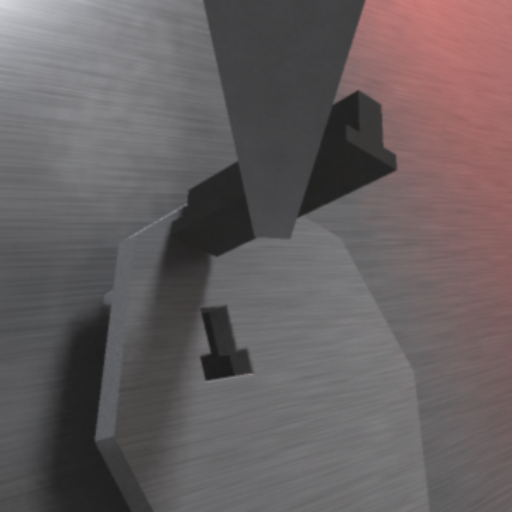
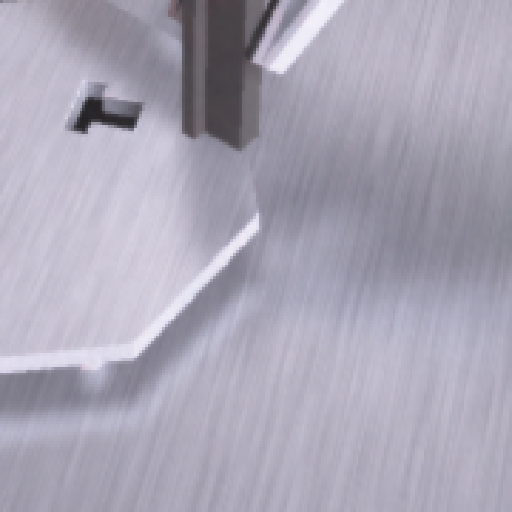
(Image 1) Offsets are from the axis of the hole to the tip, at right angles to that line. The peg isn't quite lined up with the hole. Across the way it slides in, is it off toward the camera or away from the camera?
away

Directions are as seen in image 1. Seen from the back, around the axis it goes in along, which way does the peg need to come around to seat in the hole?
Counterclockwise

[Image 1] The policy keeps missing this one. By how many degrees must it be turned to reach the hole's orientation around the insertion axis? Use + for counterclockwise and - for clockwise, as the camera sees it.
24°

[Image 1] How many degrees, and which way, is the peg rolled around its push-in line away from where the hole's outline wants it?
24° clockwise.

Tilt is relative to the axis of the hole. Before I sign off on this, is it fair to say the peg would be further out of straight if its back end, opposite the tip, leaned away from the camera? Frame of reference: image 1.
No

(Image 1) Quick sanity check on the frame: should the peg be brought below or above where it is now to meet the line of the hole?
Below
